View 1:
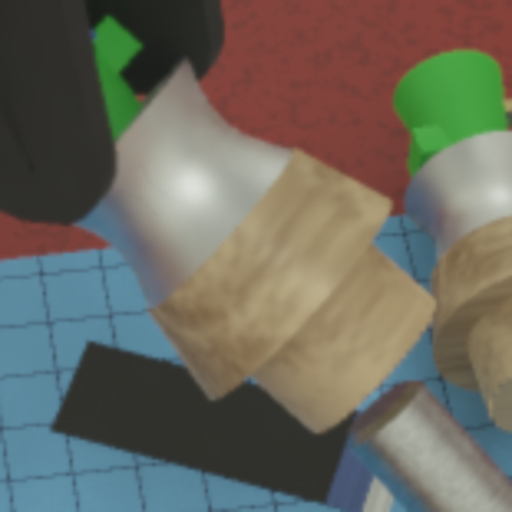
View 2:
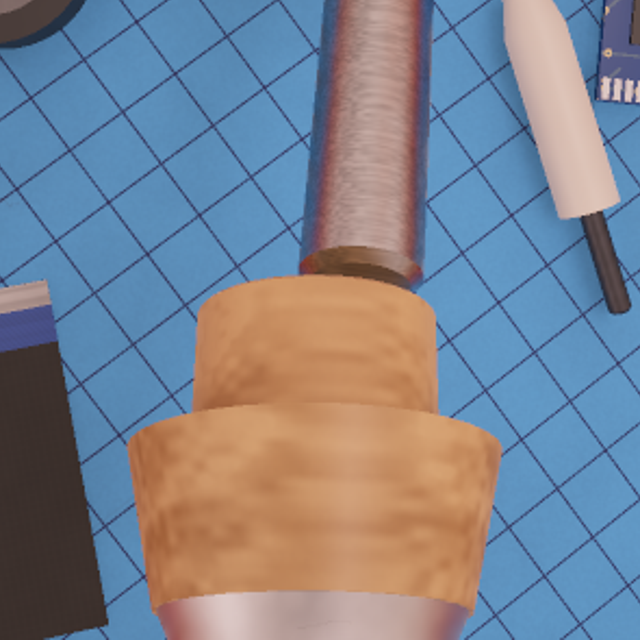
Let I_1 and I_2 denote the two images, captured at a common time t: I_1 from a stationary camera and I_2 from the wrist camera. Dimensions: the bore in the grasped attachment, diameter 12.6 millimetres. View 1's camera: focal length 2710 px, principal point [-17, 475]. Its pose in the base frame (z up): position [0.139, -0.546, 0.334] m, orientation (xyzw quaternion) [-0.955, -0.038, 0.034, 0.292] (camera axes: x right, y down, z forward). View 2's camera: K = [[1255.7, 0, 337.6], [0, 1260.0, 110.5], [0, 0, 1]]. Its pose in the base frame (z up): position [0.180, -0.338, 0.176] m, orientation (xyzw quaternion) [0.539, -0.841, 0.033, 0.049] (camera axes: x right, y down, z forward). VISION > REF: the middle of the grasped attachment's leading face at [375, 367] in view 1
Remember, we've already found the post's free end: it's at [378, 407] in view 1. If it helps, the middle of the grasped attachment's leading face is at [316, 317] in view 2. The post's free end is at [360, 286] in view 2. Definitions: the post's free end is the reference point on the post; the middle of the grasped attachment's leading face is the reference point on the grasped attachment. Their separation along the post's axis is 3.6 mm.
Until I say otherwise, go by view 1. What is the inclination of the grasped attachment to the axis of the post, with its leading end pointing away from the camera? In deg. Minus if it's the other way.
-1
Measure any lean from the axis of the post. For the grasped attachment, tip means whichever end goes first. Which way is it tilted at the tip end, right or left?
right
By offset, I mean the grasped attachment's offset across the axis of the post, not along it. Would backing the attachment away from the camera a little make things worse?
Yes
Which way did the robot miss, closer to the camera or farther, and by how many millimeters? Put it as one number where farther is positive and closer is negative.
+2.4 mm
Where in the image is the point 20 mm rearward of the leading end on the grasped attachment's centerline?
[257, 262]
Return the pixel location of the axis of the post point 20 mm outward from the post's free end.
[272, 290]
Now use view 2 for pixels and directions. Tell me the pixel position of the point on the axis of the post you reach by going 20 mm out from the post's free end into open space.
[346, 493]
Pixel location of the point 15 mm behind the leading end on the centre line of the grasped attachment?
[314, 478]
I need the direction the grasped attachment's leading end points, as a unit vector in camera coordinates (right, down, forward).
[0.00, -0.88, 0.48]
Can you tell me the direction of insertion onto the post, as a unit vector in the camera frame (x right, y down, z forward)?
[0.07, -0.83, 0.55]
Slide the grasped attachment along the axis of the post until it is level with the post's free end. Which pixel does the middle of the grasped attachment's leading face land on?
[319, 282]
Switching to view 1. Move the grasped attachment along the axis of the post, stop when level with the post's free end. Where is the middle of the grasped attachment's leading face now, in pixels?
[394, 388]
